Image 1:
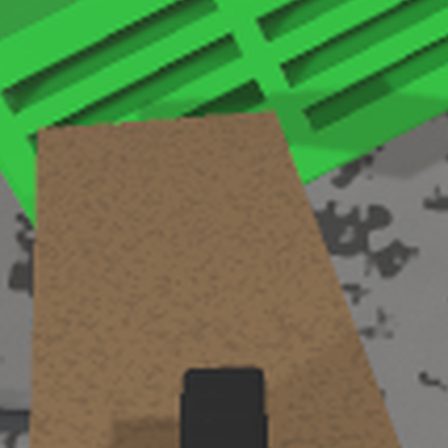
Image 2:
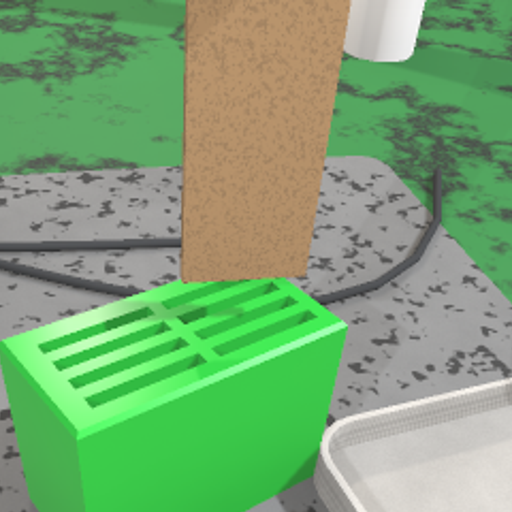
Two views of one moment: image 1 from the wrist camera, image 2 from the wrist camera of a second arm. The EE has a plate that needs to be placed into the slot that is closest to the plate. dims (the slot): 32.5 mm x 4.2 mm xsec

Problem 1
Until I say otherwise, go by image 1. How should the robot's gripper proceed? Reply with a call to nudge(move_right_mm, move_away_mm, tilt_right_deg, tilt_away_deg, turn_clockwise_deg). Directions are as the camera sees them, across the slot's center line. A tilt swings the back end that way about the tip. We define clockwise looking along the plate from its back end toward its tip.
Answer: nudge(-2.3, 0.1, 0, 0, -25)
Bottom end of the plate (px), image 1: [157, 130]
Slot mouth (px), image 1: [135, 96]
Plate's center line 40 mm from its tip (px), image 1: [186, 298]
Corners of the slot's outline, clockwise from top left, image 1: [25, 137], [231, 31], [243, 55], [39, 160]
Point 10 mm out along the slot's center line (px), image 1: [139, 126]
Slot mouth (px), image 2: [247, 316]
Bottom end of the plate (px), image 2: [243, 276]
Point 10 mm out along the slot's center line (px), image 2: [251, 283]
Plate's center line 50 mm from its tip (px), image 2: [264, 49]
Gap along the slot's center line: 12.2 mm
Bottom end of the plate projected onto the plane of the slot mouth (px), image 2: [239, 318]
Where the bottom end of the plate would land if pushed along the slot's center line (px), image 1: [151, 92]
